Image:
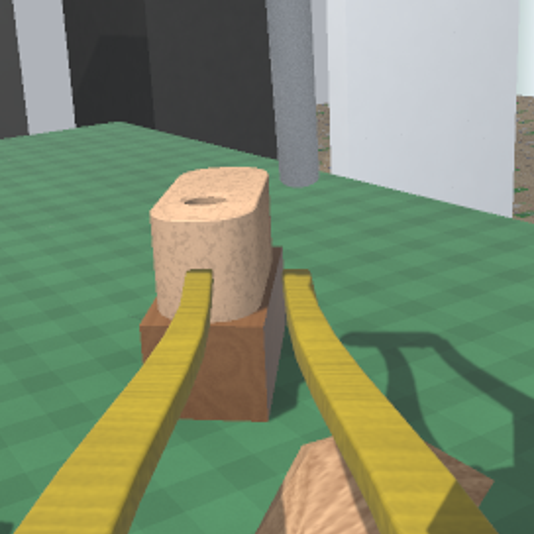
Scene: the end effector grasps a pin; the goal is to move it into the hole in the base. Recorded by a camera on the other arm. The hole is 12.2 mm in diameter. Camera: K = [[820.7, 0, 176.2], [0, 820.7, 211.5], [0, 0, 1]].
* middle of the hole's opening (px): (205, 198)
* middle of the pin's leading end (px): (299, 176)
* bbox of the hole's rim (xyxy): [183, 193, 227, 204]
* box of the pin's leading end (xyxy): [279, 166, 319, 187]
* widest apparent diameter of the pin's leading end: 40 px
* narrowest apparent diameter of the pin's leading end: 20 px
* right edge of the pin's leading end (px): (319, 175)
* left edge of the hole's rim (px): (183, 199)
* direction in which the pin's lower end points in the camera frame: [0.13, 0.83, 0.55]
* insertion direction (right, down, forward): [0.07, 0.96, 0.26]
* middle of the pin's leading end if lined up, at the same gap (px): (204, 187)
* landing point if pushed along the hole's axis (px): (299, 187)
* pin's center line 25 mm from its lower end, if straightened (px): (296, 88)

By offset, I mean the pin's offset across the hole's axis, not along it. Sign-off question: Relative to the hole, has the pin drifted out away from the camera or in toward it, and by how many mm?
Out away from the camera, 6.9 mm

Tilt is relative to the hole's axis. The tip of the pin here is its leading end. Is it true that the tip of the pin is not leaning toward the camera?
Yes

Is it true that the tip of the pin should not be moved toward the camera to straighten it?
No

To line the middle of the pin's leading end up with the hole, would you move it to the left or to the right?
left

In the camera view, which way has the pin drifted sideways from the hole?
To the right
